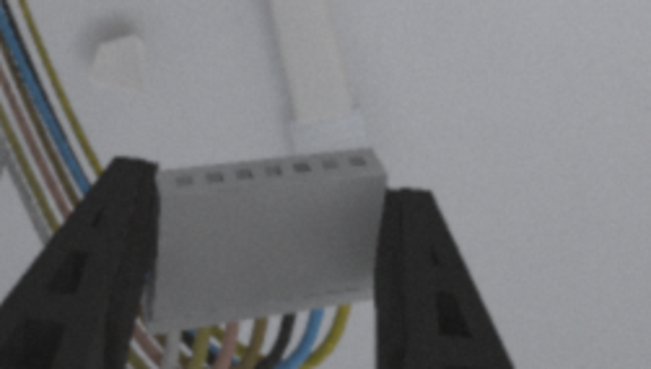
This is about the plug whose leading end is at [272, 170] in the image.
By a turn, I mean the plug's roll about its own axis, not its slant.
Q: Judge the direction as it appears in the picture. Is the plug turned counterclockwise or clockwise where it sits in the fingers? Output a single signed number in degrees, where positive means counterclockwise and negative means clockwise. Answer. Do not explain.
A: 18
